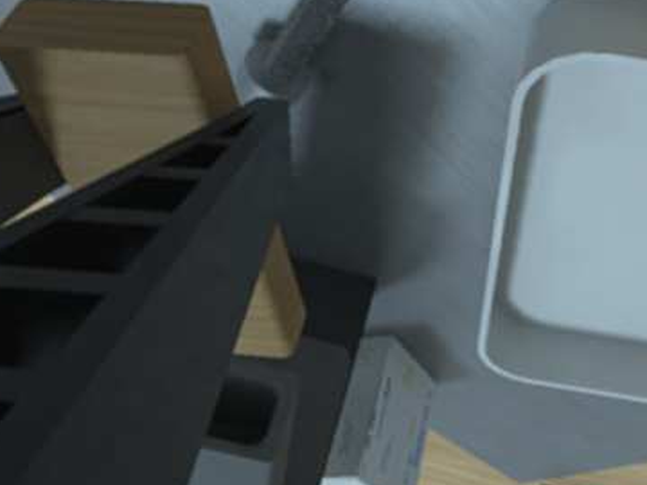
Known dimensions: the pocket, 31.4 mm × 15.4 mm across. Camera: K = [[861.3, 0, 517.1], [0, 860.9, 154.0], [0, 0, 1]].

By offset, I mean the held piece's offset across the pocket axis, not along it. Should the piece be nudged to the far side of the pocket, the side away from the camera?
Yes
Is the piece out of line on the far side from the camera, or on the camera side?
On the camera side, 2.0 mm.
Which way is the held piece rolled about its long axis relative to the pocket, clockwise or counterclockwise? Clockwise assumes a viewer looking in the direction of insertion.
counterclockwise
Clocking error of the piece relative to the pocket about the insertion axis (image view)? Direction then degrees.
CCW 2 deg
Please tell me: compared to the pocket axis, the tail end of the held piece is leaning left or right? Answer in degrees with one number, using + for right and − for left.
-14
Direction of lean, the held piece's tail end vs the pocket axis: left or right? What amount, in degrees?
left, 14°
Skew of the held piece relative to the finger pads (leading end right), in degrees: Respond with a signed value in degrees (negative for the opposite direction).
0
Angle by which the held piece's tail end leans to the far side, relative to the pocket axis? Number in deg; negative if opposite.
8
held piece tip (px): [232, 327]
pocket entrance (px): [206, 398]
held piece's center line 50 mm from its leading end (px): [156, 151]
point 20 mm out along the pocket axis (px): [205, 360]
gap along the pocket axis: 38.3 mm
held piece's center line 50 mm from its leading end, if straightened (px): [236, 176]
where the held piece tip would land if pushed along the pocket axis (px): [230, 404]
